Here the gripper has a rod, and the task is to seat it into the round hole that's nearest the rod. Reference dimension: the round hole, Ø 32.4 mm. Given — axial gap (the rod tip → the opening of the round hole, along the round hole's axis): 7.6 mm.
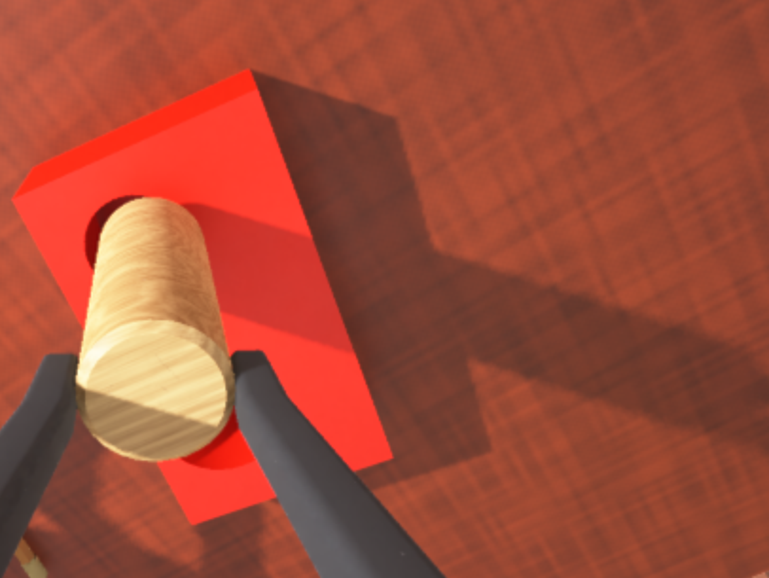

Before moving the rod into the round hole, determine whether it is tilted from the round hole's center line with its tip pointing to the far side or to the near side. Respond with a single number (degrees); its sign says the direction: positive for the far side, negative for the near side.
+3
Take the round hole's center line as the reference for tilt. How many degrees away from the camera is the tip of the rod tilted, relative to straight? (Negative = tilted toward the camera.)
3°
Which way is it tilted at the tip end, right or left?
left
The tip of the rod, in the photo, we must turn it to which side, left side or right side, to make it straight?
right
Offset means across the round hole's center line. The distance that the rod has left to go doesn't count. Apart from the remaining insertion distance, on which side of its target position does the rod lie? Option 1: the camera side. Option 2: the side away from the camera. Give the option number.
1
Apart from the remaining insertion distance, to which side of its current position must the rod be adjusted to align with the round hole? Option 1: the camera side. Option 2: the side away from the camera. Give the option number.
2
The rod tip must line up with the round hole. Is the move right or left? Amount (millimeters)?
5 mm left
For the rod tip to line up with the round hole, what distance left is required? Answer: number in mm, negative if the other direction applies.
+5
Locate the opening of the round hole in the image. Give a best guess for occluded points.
(136, 246)
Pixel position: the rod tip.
(152, 248)
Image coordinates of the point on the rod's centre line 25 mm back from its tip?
(152, 276)
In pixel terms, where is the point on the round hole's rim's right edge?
(187, 254)
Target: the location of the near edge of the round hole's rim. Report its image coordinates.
(143, 195)
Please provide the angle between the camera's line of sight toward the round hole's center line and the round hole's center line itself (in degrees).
20
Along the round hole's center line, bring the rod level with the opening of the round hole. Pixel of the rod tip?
(153, 239)
